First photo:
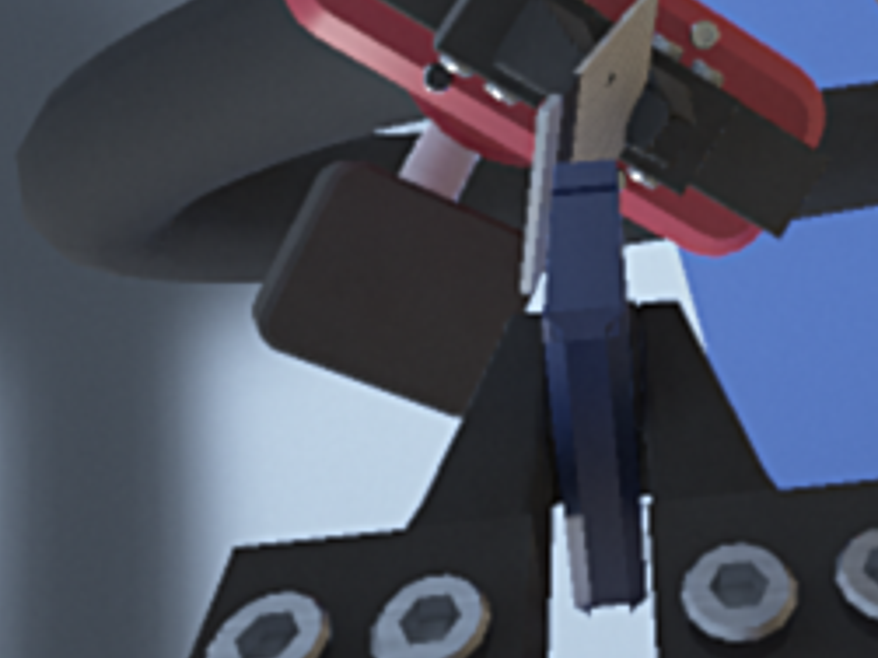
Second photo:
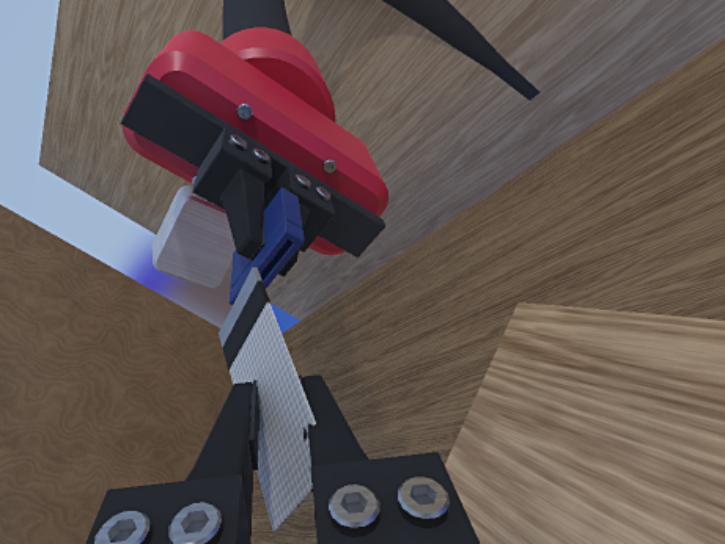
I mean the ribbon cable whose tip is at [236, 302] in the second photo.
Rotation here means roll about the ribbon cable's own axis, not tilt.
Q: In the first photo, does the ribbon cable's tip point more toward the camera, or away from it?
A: toward
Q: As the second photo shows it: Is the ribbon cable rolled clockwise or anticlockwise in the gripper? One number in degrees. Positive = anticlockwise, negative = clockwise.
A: -29
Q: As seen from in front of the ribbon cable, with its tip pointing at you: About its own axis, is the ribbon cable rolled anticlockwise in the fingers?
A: yes
